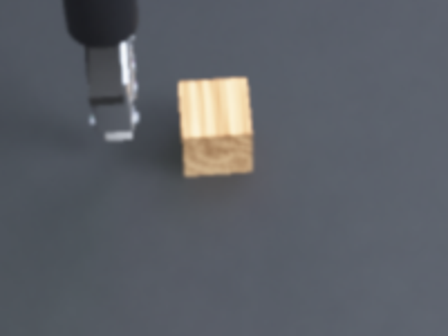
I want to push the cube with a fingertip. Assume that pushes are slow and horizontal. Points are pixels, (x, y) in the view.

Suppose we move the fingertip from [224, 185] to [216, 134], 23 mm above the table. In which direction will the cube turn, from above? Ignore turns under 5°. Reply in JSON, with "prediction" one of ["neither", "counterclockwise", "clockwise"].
{"prediction": "neither"}
